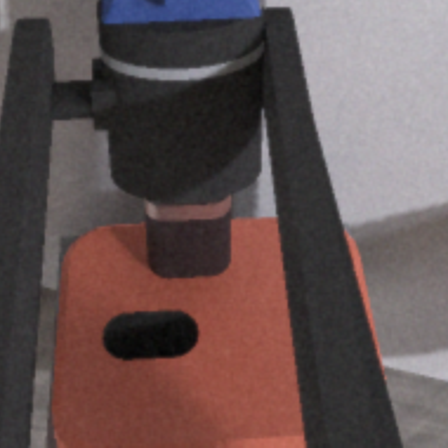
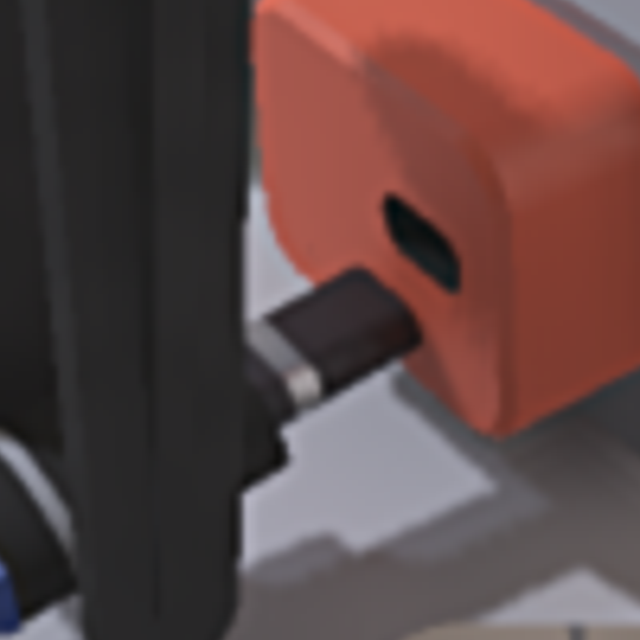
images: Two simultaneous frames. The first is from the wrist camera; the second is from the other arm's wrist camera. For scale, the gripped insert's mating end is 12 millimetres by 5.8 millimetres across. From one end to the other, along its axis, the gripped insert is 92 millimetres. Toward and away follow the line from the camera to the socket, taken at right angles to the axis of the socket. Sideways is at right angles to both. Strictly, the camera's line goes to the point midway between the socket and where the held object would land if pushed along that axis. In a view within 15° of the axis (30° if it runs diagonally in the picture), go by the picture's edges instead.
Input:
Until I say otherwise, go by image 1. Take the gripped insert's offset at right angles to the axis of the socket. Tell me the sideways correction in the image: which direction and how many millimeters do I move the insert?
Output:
Left, 6.0 mm
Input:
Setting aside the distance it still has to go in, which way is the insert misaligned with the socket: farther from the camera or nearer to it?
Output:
Farther
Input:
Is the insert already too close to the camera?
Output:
No
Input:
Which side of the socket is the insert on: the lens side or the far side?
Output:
the far side
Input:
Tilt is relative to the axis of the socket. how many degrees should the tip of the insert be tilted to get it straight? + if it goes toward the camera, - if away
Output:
-5°
